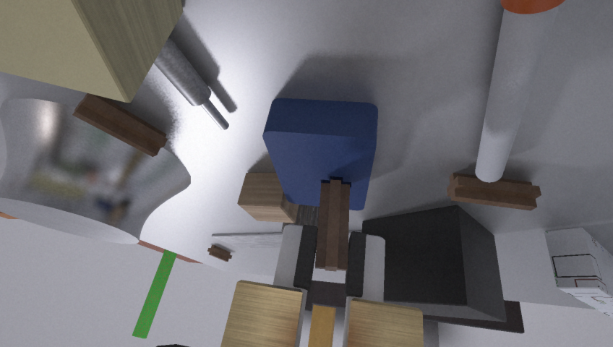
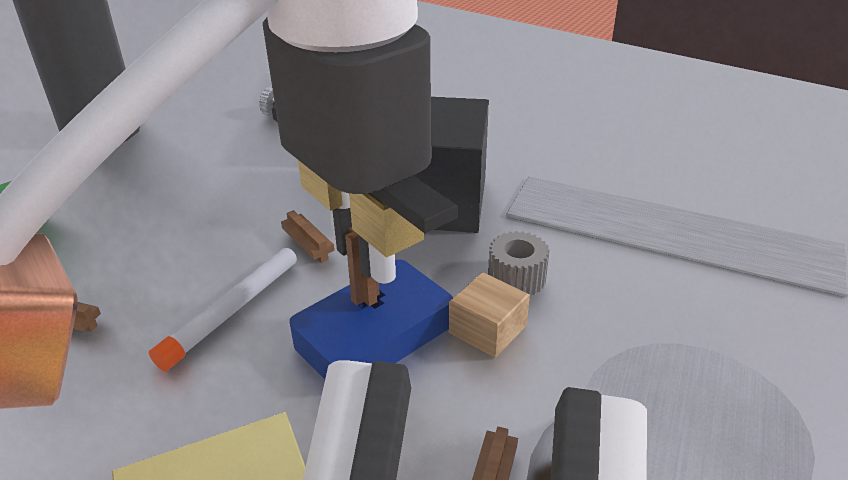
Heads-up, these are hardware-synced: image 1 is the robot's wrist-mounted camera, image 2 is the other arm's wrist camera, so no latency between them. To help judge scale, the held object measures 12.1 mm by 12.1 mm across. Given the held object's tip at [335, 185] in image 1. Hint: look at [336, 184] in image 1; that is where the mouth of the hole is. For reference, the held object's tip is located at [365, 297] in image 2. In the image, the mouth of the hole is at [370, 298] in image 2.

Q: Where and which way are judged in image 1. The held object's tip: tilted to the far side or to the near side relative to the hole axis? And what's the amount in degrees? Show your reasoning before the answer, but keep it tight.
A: If it were straight, the held object would be seen about 64° from end-on
It's seen about 67° from end-on
Its rear end leans 67 - 64 = 3° to the far side, so its tip points to the near side
=> 3 deg to the near side
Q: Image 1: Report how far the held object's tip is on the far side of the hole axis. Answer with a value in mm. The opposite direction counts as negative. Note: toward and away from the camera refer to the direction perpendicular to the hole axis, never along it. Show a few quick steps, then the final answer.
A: Image 1: tip at [335, 185], hole at [336, 184]
Image 2: tip at [365, 297], hole at [370, 298]
Let g be the gap along the axis, d the offset away from image 1's camera, and s the offset to the right in image 1
s ≈ -0.3 mm
In image 1 it looks 0.8 mm out along the axis: 0.9 g + 0.45 d = 0.8
In image 2 it looks -2.1 mm across the axis (right is positive): 0.86 d - 0.51 s = -2.1
Solving: g = 2.2 mm, d = -2.6 mm
=> -2.6
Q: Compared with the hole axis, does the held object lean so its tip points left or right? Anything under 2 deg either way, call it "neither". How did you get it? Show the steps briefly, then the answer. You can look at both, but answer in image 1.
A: Tip at [335, 185]
30 mm back along its center line: [331, 257]
If it were straight, that would be at [326, 256]
The difference has a component of 5.2 px right
At about 2.62 px/mm, that's 5.2 / 2.62 = 2.0 mm
Its rear end leans asin(2.0 / 30) = 4° that way, so its tip points left
=> left
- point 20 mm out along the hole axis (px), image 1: [331, 227]
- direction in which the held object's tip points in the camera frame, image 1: [0.09, -0.90, 0.43]
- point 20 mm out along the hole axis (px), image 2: [367, 263]
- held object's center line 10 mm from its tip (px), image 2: [364, 279]
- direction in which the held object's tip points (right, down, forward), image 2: [0.02, 0.84, 0.54]
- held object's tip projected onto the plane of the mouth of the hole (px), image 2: [365, 301]
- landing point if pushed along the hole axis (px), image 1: [335, 181]
